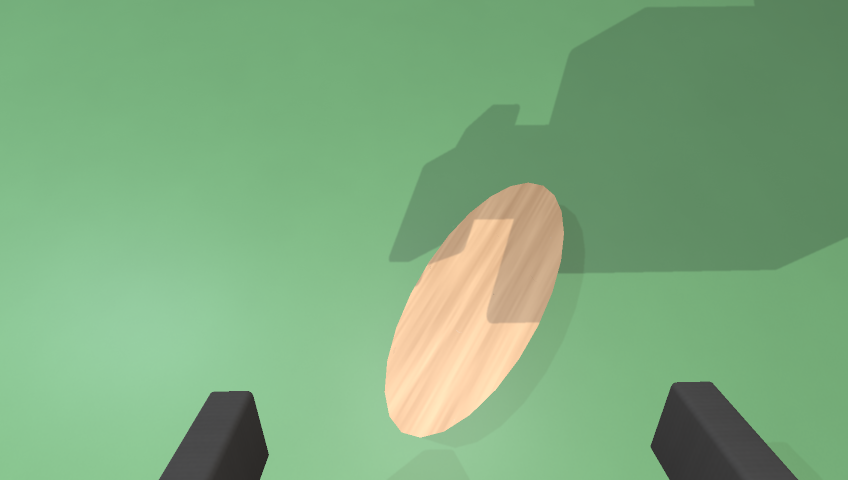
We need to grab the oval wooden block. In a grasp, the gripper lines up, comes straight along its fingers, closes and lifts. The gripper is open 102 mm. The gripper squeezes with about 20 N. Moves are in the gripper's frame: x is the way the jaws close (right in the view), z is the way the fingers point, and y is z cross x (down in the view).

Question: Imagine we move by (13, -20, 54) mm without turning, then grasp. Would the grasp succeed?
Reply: No

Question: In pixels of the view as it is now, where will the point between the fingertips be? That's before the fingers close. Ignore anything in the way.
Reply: (483, 252)

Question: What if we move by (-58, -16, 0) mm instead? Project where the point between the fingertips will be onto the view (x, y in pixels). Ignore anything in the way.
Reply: (218, 378)
